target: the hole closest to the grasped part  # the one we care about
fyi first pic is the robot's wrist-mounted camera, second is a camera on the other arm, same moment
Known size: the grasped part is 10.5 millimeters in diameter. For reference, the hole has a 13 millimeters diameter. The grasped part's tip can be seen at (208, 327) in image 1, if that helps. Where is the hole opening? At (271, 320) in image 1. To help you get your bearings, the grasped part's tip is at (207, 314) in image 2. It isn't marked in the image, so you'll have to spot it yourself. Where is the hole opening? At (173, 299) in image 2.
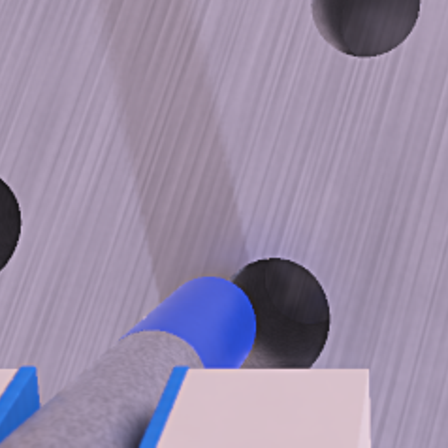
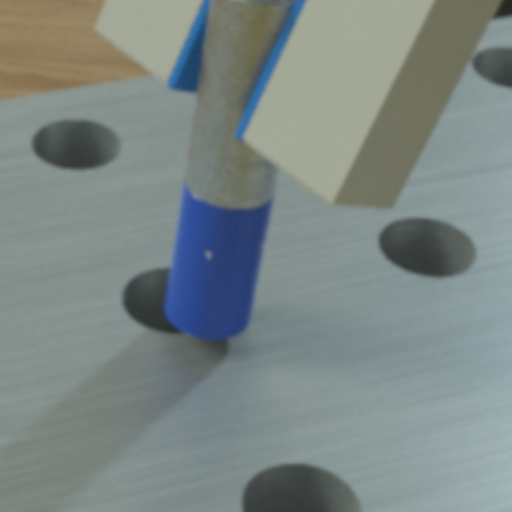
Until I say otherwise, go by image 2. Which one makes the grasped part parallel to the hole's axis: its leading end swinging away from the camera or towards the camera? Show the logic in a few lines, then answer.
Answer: If it were straight, the grasped part would be seen about 50° from end-on
It's seen about 52° from end-on
Its tail end leans 52 - 50 = 2° away from the camera, so its leading end points towards the camera
Answer: away

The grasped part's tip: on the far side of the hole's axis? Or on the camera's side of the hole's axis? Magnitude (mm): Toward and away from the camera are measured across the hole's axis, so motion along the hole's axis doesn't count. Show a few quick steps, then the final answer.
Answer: Image 2: leading end at (207, 314), hole at (173, 299)
Image 1: leading end at (208, 327), hole at (271, 320)
Let g be the gap along the axis, d the offset away from image 2's camera, and s the offset to the right in image 2
s ≈ 4.4 mm
In image 2 it looks -1.4 mm out along the axis: 0.77 g + 0.64 d - 0.01 s = -1.4
In image 1 it looks -4.7 mm across the axis (right is positive): 1.0 d - 0.01 s = -4.7
Solving: g = 2.1 mm, d = -4.7 mm
Answer: camera's side, 4.7 mm
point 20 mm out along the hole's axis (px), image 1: (226, 373)
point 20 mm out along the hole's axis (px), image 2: (185, 167)
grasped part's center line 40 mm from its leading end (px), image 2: (258, 14)
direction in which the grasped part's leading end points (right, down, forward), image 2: [-0.08, 0.78, 0.62]
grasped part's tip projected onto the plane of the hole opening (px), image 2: (206, 327)
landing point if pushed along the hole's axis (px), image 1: (213, 322)

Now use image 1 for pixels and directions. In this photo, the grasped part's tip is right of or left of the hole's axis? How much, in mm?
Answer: left, 6.4 mm

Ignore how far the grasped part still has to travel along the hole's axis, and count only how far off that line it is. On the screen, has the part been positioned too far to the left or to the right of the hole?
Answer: It has been positioned too far to the left.
